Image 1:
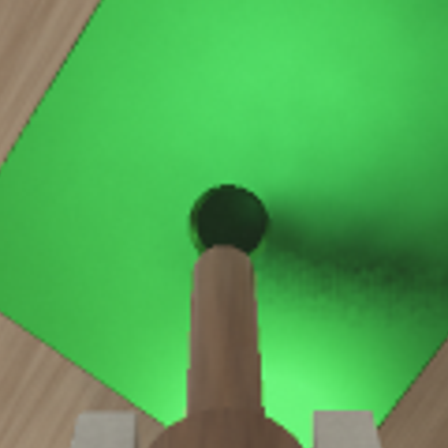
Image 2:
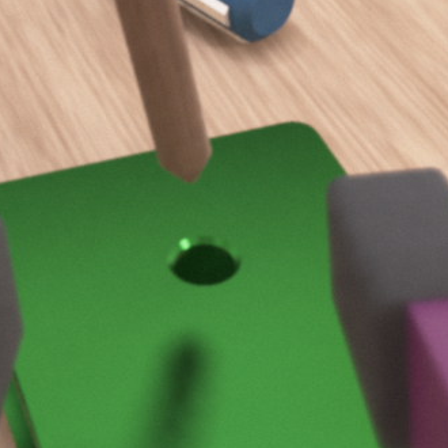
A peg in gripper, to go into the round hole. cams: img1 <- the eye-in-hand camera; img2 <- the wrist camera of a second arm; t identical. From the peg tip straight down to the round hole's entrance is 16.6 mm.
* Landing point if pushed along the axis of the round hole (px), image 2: (191, 263)
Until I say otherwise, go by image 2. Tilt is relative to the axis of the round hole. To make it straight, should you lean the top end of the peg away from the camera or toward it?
away
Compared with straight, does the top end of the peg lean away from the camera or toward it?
toward
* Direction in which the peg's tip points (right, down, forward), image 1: [-0.01, -0.42, 0.91]
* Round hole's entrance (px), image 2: (204, 260)
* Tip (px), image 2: (190, 177)
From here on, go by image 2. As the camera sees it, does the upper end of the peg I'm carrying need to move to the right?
Yes
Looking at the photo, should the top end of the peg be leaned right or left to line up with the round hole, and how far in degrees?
Right, 10°
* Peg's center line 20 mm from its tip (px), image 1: (224, 324)
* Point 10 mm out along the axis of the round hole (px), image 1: (217, 242)
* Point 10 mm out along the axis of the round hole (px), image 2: (204, 210)
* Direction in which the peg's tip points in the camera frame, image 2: [0.13, 0.63, 0.76]
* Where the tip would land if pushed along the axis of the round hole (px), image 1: (242, 235)
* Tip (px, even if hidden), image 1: (223, 263)
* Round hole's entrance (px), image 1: (229, 226)
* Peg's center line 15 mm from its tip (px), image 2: (169, 94)
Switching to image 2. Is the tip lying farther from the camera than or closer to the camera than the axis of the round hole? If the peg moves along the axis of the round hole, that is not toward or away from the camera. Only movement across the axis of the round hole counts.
Closer
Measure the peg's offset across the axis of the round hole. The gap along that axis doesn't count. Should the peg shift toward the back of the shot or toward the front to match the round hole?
Toward the back
